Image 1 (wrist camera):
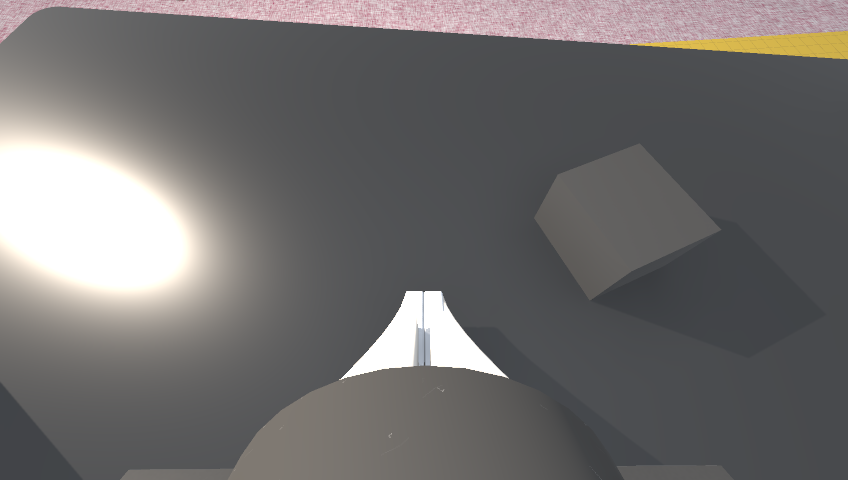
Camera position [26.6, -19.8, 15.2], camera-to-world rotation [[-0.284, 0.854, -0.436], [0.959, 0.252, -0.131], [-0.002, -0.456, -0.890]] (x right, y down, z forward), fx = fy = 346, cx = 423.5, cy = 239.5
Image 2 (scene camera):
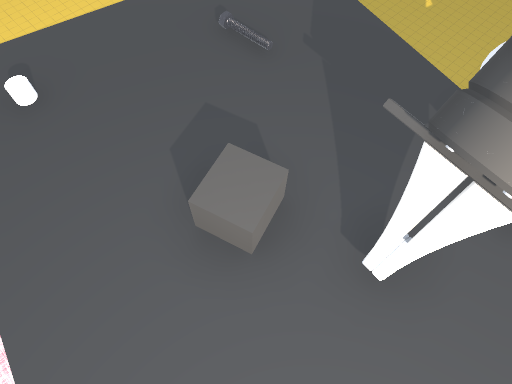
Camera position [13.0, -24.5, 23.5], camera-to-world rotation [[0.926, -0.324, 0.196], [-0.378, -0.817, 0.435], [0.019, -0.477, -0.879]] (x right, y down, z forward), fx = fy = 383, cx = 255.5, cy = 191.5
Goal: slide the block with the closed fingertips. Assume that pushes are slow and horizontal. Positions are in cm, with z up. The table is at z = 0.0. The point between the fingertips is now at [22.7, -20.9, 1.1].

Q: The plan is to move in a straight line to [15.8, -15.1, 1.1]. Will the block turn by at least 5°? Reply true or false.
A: true
